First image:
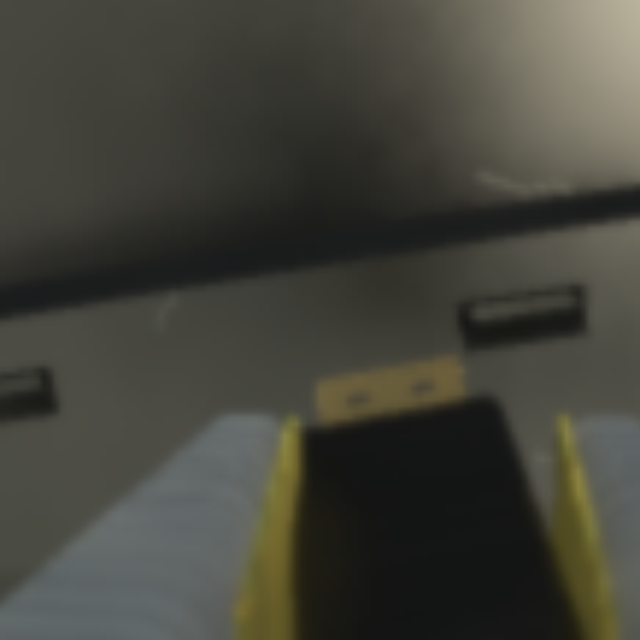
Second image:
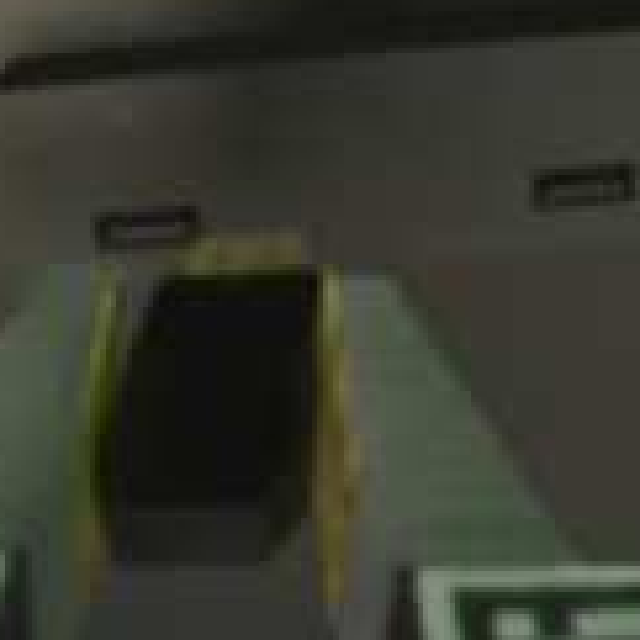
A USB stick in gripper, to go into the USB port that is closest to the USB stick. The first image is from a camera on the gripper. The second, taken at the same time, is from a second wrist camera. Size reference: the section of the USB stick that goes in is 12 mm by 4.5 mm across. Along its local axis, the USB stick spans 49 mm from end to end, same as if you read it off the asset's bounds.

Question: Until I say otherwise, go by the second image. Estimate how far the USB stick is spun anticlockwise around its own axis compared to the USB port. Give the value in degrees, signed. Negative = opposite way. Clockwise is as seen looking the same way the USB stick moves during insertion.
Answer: 1
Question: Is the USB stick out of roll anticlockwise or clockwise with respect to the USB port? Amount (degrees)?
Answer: 1° anticlockwise
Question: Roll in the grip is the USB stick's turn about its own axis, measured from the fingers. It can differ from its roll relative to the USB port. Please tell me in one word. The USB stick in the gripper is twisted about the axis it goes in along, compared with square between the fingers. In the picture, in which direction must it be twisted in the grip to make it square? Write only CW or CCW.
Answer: CW
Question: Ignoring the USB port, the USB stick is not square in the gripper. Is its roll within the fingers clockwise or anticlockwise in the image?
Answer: Anticlockwise
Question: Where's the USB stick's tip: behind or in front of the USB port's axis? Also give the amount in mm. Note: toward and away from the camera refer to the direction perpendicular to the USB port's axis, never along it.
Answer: 4.2 mm in front
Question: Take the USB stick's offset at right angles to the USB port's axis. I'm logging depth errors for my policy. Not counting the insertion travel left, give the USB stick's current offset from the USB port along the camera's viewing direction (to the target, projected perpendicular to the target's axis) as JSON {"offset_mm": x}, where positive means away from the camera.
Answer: {"offset_mm": -4.2}
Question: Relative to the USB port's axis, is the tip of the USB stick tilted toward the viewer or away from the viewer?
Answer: Away
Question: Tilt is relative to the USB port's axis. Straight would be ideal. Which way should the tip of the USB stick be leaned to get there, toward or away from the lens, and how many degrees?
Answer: Toward the lens, 2°
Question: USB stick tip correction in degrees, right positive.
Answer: -5
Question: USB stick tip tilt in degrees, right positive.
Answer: 5
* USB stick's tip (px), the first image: (390, 391)
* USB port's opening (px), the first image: (525, 318)
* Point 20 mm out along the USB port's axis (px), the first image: (547, 393)
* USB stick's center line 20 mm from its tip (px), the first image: (410, 499)
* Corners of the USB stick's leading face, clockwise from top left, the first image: (316, 380), (455, 354), (463, 403), (326, 428)
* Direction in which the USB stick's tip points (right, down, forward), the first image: [-0.05, -0.39, 0.92]
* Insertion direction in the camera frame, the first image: [0.03, -0.35, 0.94]
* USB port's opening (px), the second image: (146, 229)
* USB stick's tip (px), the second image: (252, 254)
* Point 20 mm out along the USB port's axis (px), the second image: (127, 313)
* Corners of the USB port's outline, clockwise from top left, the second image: (90, 215), (196, 205), (201, 243), (97, 252)
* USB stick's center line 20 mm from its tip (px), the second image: (232, 342)
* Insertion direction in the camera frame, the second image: [0.04, -0.39, 0.92]
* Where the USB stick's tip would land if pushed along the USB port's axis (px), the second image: (254, 210)
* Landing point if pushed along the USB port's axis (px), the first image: (391, 349)
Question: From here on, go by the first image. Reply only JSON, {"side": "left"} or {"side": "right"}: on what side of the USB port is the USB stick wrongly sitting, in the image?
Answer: {"side": "left"}
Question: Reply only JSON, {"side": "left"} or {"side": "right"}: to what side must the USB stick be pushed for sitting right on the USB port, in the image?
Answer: {"side": "right"}
